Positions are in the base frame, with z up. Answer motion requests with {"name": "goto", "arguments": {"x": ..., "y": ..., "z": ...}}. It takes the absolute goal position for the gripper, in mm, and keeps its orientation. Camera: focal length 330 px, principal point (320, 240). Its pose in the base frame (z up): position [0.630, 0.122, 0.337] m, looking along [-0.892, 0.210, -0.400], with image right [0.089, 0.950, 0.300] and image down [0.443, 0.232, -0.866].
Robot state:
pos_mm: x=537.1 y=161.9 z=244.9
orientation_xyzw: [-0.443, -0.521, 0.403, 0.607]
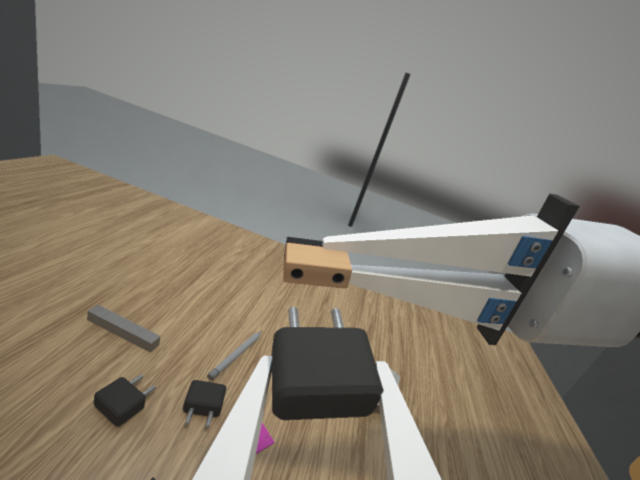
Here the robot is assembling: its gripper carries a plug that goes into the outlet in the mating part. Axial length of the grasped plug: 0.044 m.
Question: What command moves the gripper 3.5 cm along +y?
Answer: {"name": "goto", "arguments": {"x": 537.1, "y": 196.9, "z": 244.9}}
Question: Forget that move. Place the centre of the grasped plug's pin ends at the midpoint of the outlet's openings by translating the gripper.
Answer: {"name": "goto", "arguments": {"x": 527.6, "y": 160.6, "z": 256.7}}
